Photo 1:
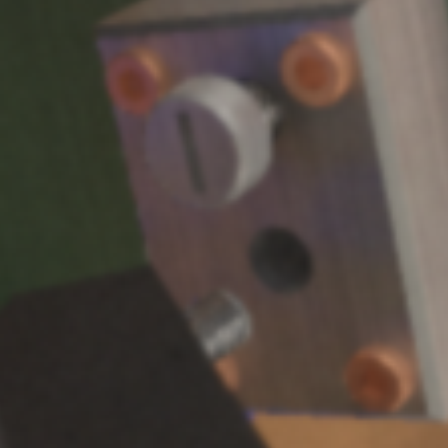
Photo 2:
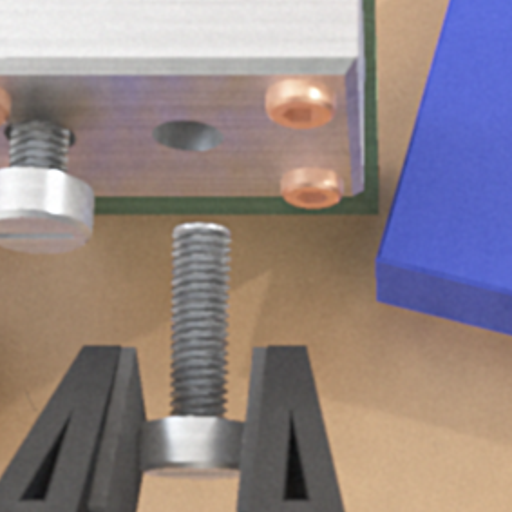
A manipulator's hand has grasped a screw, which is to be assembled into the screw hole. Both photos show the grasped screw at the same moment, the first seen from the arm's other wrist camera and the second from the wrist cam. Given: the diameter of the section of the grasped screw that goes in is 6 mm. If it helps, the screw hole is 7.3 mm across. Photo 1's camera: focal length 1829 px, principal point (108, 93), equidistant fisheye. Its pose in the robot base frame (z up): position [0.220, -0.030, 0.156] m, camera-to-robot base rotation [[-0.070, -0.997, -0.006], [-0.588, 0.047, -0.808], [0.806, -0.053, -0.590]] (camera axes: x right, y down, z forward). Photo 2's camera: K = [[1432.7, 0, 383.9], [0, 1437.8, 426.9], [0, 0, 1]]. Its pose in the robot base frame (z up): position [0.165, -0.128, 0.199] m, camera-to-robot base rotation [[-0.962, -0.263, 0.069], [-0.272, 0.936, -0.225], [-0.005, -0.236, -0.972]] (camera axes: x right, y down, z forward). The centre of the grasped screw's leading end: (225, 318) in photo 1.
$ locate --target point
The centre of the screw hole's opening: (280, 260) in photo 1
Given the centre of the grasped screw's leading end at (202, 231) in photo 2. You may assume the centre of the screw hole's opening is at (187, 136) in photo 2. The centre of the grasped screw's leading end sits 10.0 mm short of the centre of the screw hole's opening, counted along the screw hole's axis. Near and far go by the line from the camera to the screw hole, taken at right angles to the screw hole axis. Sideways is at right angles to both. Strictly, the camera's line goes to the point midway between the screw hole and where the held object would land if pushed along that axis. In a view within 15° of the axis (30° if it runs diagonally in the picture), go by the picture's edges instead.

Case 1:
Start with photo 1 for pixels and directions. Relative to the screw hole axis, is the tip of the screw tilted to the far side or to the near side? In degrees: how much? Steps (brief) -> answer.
If it were straight, the screw would be seen about 40° from end-on
It's seen about 44° from end-on
Its tail end leans 44 - 40 = 4° to the far side, so its tip points to the near side
=> Near side, 4°
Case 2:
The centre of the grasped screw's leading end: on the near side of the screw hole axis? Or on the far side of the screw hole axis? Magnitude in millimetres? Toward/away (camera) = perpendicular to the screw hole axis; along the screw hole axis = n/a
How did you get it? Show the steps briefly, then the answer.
Photo 1: tip at (225, 318), screw hole at (280, 260)
Photo 2: tip at (202, 231), screw hole at (187, 136)
Let g be the gap along the axis, d the offset away from photo 1's camera, and s the offset downward in photo 1
s ≈ 0.9 mm
In photo 1 it looks 7.4 mm out along the axis: 0.61 g + 0.79 d = 7.4
In photo 2 it looks 9.3 mm out along the axis: 0.91 g + 0.31 d - 0.28 s = 9.3
Solving: g = 9.9 mm, d = 1.7 mm
=> Far side, 1.7 mm
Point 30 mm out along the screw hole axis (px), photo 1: (113, 396)
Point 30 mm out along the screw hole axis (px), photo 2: (177, 422)
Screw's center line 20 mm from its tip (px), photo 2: (198, 427)
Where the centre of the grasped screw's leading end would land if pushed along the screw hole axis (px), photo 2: (205, 139)
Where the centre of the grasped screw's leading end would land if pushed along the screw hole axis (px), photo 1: (276, 276)
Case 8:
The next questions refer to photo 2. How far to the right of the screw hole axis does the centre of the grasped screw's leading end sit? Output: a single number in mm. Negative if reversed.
+1.8
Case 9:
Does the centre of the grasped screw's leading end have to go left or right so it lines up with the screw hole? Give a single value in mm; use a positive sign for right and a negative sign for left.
-1.8
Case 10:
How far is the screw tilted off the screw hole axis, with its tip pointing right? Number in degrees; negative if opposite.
-1
